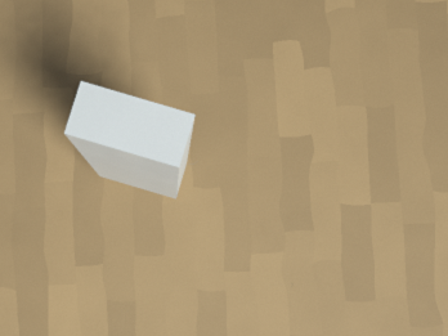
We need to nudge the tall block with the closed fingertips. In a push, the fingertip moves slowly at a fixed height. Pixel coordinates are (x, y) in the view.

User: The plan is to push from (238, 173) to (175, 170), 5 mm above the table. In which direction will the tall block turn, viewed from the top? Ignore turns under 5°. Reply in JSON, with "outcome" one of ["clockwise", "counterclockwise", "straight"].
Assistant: {"outcome": "straight"}
